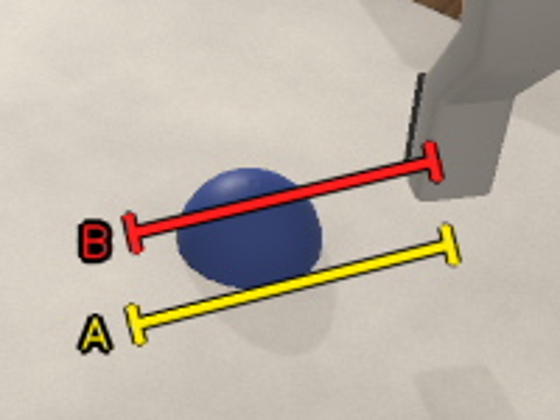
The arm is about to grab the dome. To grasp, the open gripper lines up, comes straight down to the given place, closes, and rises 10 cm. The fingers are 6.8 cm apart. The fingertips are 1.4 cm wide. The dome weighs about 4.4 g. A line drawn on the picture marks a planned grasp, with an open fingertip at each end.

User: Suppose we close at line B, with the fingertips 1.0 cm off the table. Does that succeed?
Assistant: No
